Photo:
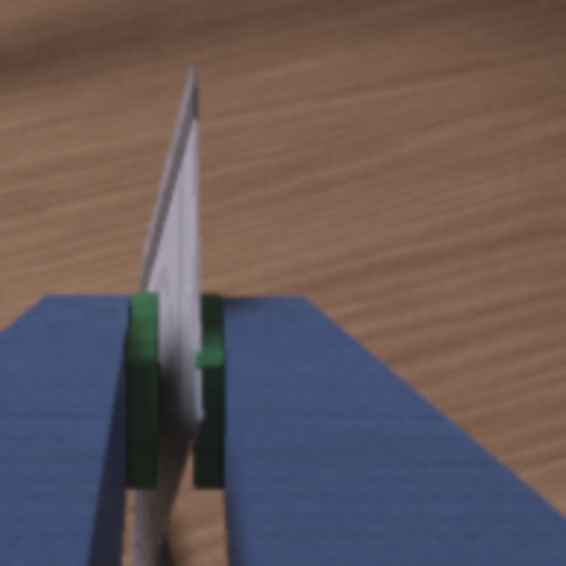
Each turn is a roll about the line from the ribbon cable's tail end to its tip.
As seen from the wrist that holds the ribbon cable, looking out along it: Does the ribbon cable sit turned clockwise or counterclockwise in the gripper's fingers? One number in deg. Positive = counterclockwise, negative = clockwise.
-13
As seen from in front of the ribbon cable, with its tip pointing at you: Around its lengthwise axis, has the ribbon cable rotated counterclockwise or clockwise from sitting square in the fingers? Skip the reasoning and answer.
counterclockwise
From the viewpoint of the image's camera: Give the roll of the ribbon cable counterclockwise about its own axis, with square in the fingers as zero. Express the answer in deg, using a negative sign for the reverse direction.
-13
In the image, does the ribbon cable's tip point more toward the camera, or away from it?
away
